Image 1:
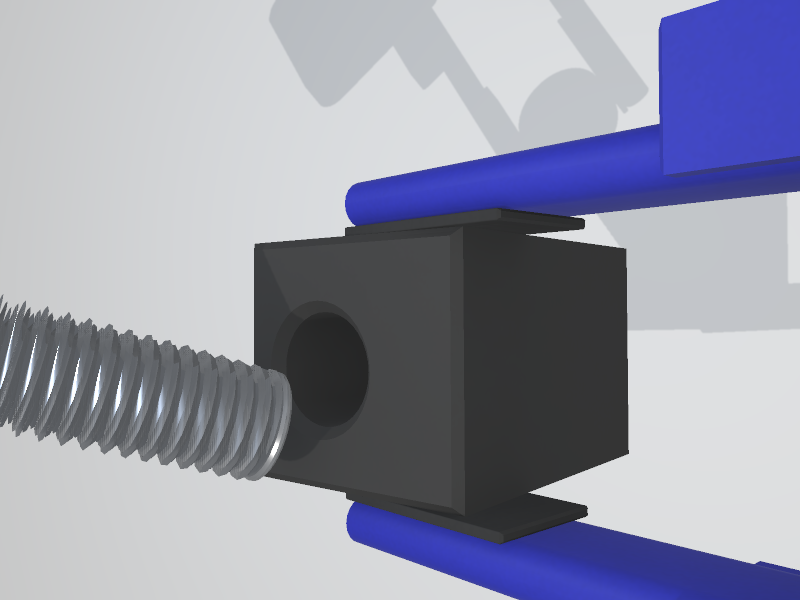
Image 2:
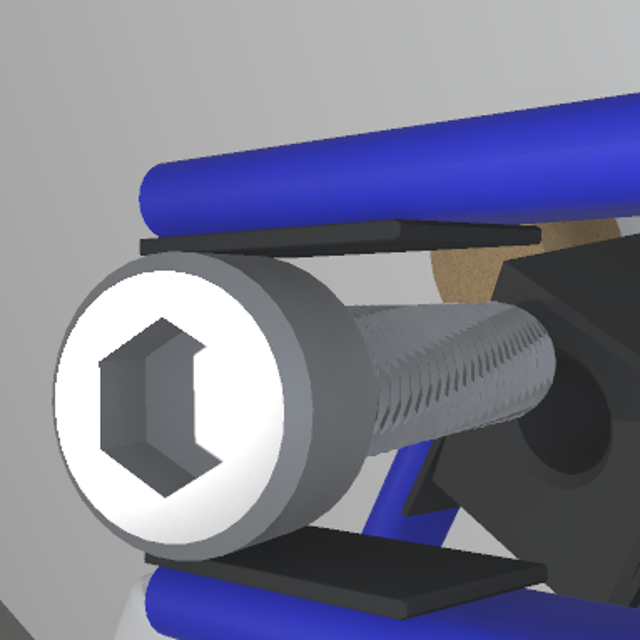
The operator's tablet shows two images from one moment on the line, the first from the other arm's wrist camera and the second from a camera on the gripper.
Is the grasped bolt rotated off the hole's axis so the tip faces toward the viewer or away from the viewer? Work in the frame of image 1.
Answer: Toward

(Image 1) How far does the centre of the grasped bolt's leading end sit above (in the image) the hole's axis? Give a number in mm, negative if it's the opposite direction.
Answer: -8.6

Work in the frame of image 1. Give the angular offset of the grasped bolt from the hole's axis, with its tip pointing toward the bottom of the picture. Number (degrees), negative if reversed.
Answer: 20

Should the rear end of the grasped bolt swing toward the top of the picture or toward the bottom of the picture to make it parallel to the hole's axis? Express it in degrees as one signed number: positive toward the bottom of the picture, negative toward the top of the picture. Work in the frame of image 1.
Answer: 20

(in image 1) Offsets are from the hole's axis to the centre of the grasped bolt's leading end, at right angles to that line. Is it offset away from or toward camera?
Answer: Away

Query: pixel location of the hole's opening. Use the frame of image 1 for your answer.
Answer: (317, 370)

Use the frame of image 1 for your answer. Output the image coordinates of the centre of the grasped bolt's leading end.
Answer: (267, 426)

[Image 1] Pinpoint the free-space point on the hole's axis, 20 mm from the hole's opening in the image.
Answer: (226, 378)

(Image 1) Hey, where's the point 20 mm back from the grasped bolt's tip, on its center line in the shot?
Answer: (156, 399)

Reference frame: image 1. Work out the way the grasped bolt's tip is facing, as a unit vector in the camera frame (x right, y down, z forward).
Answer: [0.83, 0.30, 0.48]

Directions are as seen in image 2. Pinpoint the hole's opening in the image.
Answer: (553, 417)

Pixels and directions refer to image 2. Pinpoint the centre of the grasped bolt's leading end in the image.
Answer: (500, 360)

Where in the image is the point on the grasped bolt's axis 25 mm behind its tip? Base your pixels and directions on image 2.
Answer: (446, 368)

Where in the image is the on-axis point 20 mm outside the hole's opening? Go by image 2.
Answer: (468, 443)

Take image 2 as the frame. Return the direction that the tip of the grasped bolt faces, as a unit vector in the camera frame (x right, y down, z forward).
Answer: [0.51, 0.00, 0.86]

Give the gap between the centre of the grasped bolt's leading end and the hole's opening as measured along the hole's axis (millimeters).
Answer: 5.8

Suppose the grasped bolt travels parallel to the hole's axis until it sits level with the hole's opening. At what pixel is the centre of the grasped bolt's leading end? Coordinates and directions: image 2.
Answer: (523, 354)

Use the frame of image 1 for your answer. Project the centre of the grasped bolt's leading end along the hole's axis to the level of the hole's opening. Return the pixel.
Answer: (292, 422)
